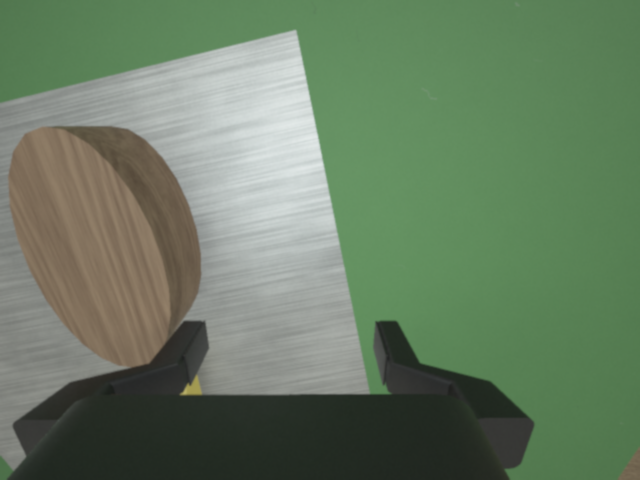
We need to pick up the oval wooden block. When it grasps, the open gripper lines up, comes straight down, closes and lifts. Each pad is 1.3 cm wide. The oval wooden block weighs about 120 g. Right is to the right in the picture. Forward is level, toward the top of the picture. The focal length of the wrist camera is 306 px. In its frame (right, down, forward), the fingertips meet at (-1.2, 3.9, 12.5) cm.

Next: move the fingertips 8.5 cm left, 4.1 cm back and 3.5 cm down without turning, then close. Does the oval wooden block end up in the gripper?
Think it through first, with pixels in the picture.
Open fingertips: (86, 356) and (208, 356)
Their height above the table: 2.3 cm
Way in: clear.
Between the pads: nothing. They close 0.2 cm to the side of it.
Answer: No

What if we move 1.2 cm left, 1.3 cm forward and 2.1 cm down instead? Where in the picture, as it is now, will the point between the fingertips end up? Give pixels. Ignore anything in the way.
(266, 282)

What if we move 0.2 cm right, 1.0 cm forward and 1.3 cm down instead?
(296, 295)

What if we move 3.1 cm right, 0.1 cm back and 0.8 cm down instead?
(363, 323)

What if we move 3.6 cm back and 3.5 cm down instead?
(298, 348)

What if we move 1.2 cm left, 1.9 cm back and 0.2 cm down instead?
(266, 368)

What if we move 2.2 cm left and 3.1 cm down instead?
(251, 295)

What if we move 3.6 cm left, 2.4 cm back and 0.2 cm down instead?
(211, 378)

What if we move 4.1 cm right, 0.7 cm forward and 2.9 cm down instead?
(378, 284)
